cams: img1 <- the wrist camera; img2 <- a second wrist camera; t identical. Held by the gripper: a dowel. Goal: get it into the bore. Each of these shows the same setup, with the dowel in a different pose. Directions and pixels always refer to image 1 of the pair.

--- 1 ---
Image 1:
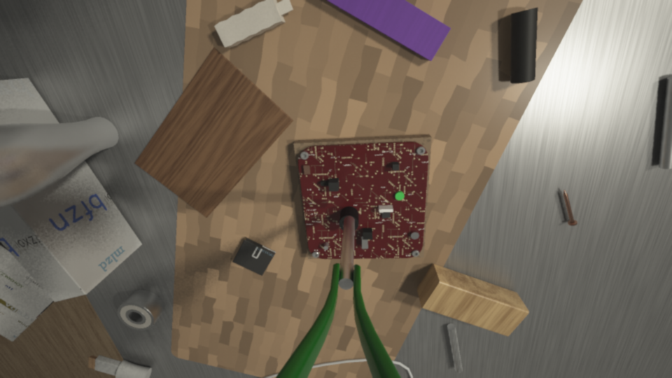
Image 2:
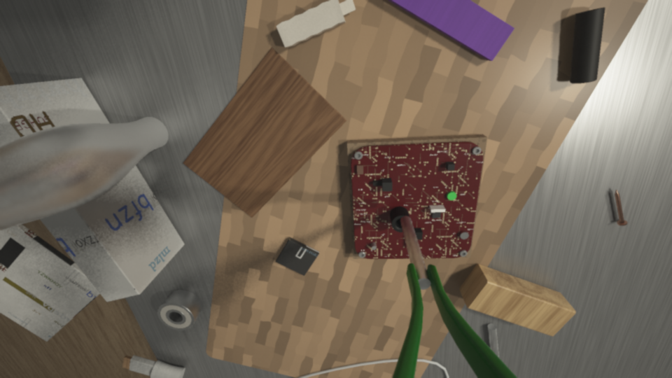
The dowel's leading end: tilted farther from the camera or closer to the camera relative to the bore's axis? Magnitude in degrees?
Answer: 0 degrees
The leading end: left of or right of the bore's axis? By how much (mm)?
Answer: Right, 0.2 mm
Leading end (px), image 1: (349, 220)
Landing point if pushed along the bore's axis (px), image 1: (349, 212)

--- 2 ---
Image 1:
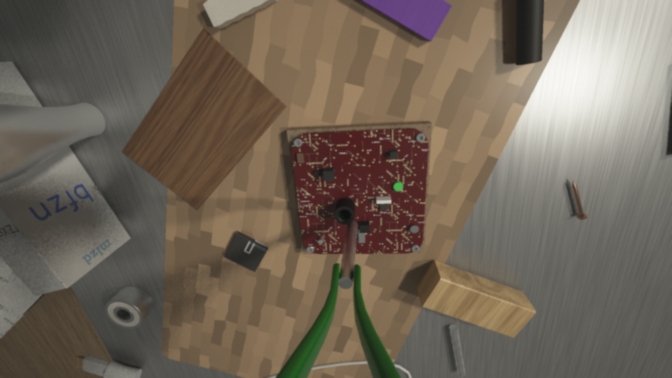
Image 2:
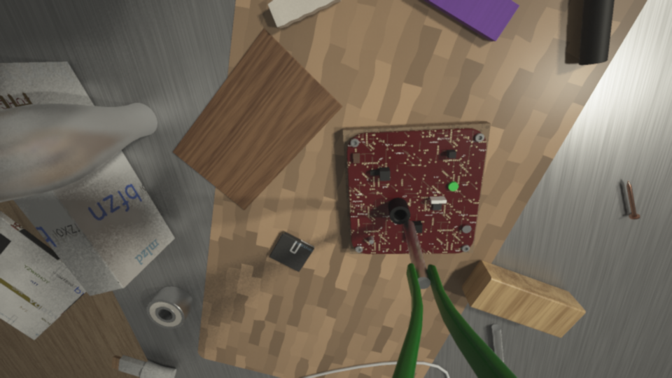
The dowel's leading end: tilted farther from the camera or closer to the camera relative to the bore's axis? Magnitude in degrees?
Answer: Farther, 3 degrees
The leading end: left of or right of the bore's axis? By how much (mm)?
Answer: Right, 5.7 mm
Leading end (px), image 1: (352, 225)
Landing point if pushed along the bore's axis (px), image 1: (352, 222)

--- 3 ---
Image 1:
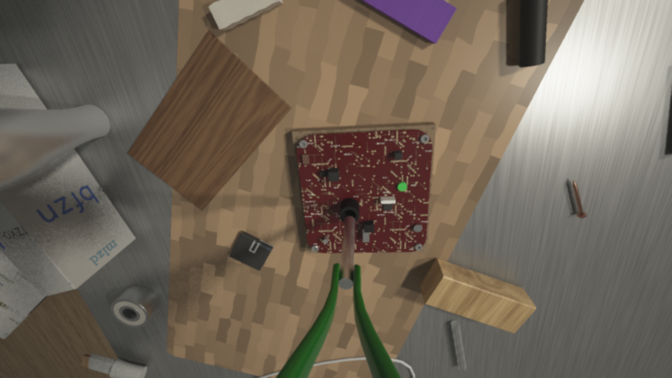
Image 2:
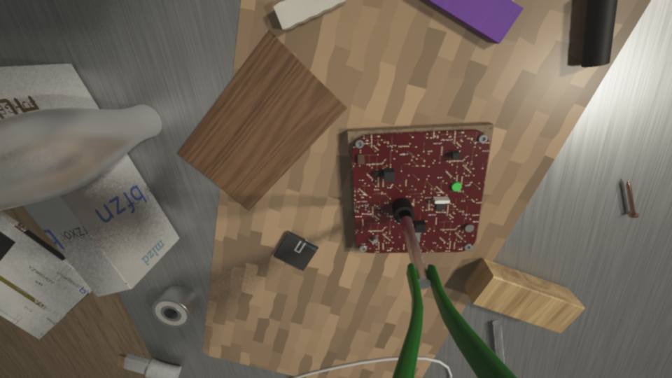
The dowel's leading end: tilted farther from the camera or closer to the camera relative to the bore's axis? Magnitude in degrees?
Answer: 0 degrees
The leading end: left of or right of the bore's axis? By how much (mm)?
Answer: Right, 0.4 mm
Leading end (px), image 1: (349, 220)
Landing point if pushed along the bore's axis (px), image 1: (350, 215)

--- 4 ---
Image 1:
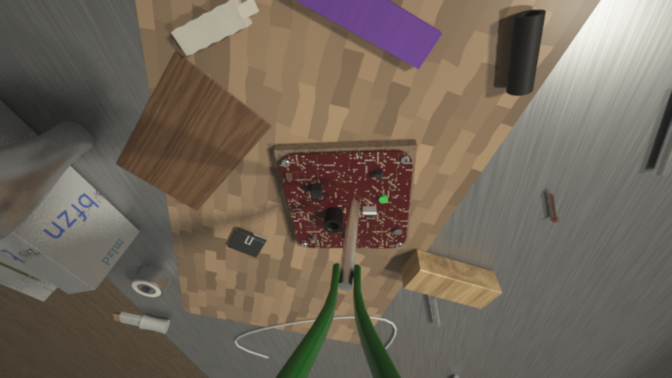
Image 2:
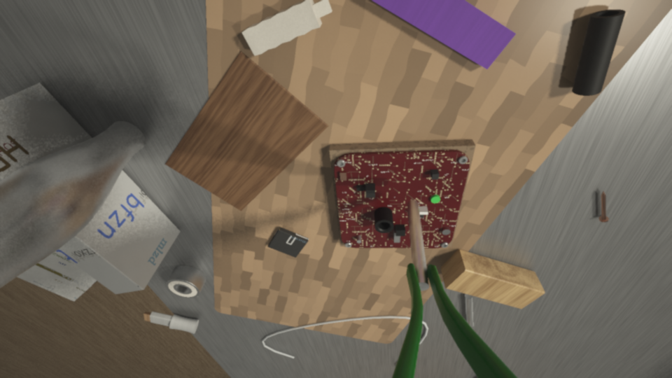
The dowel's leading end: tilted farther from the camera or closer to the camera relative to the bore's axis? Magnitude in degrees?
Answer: 0 degrees
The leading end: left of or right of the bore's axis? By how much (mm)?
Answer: Right, 12.8 mm
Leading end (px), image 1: (354, 204)
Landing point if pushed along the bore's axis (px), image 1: (354, 195)
